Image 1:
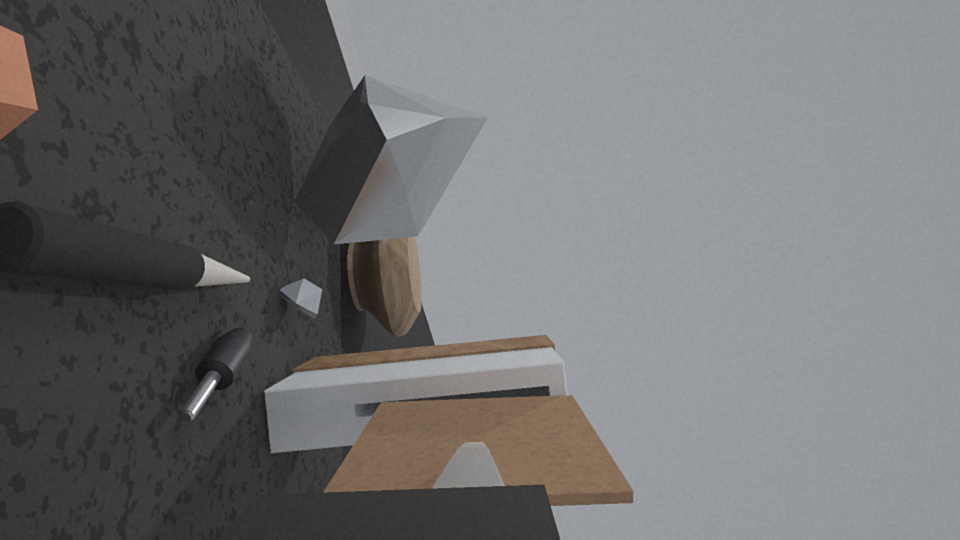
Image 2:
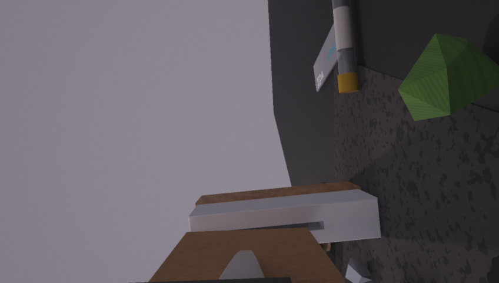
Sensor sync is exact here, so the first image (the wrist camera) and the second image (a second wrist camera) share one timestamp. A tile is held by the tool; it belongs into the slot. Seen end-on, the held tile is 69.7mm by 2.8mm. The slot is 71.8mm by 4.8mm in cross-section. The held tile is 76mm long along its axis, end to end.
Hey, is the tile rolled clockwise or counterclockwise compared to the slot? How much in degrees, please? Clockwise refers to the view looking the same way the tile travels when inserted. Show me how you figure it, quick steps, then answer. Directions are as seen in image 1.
Across its leading end, its midline runs from [381, 405] to [571, 398]
Matched to the slot, that would run from [382, 411] to [571, 393]
So it's rolled about 3° clockwise
Answer: Clockwise, 3°
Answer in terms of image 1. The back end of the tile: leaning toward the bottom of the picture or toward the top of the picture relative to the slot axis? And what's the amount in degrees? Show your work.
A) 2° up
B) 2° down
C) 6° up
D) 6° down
Leading end at [476, 402]
30 mm back along its center line: [476, 430]
If it were straight, that would be at [476, 427]
The difference has a component of 3.0 px toward the bottom of the picture
At about 3.25 px/mm, that's 3.0 / 3.25 = 0.9 mm
Its back end leans asin(0.9 / 30) = 2° that way, so its leading end points toward the top of the picture
Answer: B
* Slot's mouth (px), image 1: [452, 401]
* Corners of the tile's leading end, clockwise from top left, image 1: [381, 402], [571, 395], [571, 402], [382, 409]
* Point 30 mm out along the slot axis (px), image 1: [447, 426]
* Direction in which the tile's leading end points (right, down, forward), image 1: [0.00, -0.04, 1.00]
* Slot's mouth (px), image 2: [262, 231]
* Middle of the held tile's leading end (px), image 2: [247, 232]
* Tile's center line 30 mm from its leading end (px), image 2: [246, 247]
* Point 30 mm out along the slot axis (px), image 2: [264, 248]
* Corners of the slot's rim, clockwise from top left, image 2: [200, 233], [323, 221], [324, 229], [201, 241]
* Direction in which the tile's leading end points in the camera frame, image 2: [0.00, 0.02, 1.00]
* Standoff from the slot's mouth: 1.4 mm
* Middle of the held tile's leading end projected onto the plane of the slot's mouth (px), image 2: [247, 231]
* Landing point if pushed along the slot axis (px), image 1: [476, 401]
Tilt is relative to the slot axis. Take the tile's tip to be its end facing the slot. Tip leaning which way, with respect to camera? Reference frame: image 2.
Away from the camera.
